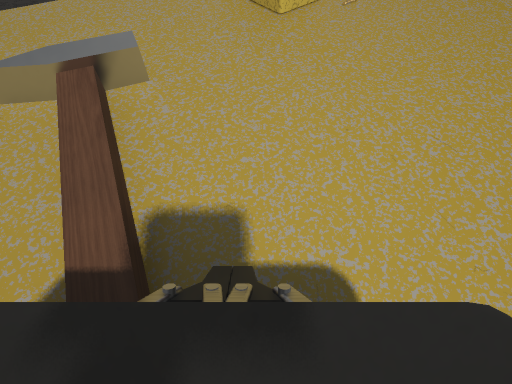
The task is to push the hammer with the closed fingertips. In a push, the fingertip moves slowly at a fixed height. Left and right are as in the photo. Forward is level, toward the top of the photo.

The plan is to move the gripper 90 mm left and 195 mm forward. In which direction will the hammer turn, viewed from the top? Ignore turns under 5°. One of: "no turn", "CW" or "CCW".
CCW
